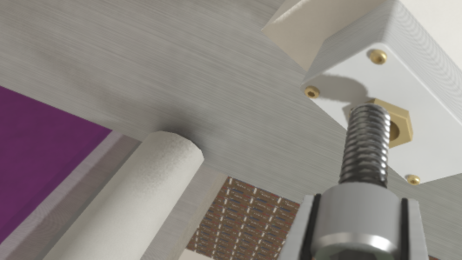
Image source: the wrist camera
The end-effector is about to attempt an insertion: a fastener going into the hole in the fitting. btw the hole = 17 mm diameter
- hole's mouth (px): (380, 129)
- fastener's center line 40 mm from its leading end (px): (358, 223)
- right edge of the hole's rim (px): (399, 134)
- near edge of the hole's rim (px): (383, 117)
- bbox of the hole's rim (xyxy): [361, 116, 399, 141]
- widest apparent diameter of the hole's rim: 40 px
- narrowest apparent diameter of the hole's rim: 24 px
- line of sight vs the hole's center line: 54 deg
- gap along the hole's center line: 6.8 mm
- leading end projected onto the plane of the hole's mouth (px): (373, 102)
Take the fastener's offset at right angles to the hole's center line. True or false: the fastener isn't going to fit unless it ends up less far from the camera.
False
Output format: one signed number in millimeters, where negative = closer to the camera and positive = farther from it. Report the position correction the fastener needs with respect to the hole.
15.8
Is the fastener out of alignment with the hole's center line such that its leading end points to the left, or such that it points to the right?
left
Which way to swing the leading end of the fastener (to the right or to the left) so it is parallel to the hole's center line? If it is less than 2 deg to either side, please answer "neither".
right
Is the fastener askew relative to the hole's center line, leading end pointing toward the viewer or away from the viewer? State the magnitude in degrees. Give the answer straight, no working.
away, 3 deg
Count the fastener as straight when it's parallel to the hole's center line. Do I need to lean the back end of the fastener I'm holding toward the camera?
No.
